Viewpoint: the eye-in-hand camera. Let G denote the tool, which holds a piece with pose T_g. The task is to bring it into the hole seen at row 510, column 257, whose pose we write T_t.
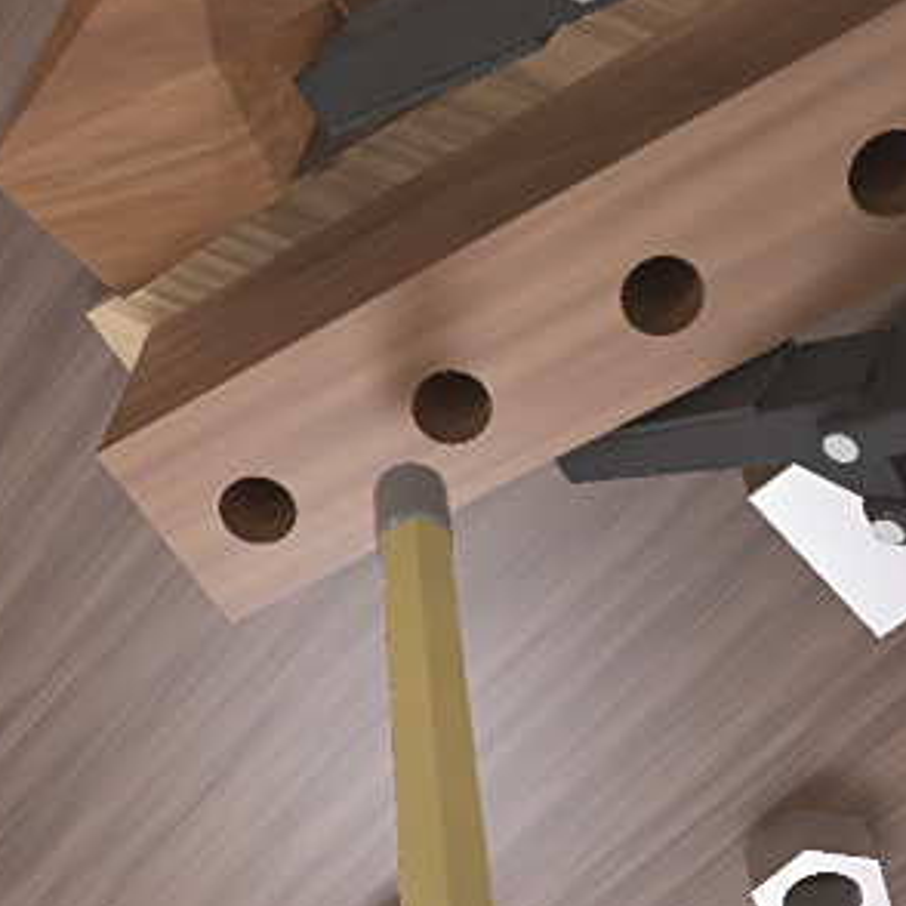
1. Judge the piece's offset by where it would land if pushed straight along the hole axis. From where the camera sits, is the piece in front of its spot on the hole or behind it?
in front
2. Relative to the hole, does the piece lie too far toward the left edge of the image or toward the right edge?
It lies too far toward the right edge.
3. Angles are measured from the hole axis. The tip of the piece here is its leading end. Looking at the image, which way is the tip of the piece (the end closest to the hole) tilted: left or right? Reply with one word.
left
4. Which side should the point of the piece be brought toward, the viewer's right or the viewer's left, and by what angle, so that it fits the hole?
The viewer's right, 5°
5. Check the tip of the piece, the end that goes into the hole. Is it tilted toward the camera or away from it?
Toward the camera
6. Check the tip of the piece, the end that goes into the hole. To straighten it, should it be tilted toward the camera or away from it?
Away from it
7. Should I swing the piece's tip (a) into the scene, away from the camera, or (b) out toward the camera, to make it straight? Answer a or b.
a
